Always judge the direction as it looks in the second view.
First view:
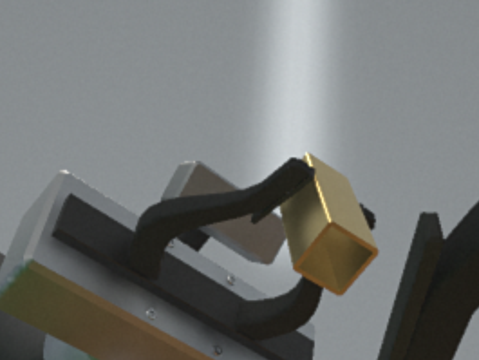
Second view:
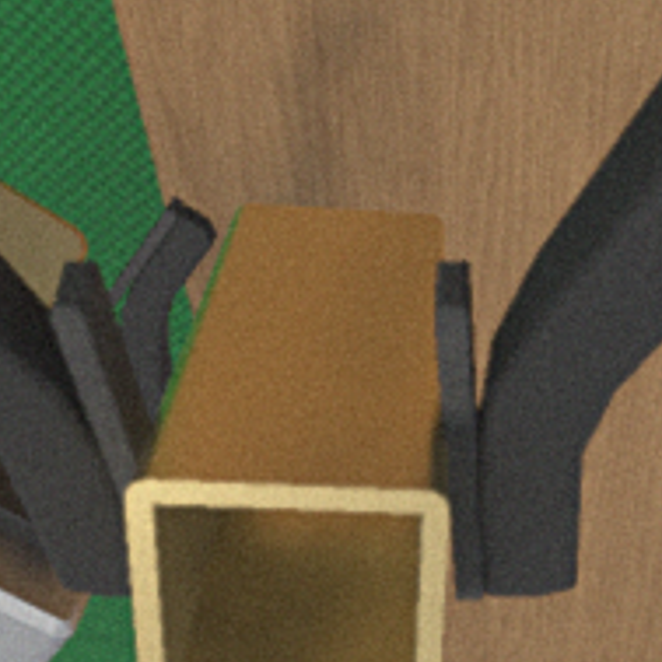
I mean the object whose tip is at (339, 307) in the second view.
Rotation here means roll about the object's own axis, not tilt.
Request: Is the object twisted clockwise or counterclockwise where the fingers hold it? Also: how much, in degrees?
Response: clockwise, 4.4°
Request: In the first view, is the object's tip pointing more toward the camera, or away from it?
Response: toward
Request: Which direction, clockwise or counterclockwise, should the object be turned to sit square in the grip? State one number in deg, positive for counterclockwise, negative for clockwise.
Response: 4.4
